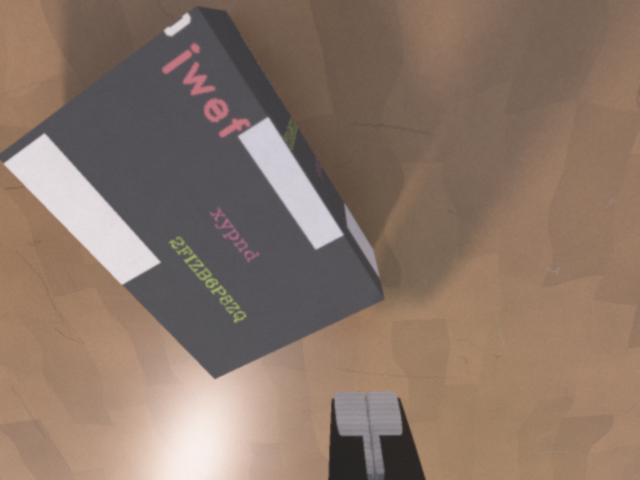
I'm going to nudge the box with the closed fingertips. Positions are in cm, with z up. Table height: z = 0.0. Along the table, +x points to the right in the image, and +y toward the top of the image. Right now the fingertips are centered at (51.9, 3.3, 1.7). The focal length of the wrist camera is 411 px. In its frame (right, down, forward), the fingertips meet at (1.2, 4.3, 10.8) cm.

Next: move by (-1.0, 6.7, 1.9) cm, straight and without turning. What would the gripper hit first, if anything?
Nothing

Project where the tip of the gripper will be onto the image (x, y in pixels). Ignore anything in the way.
(334, 189)

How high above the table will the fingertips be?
3.6 cm
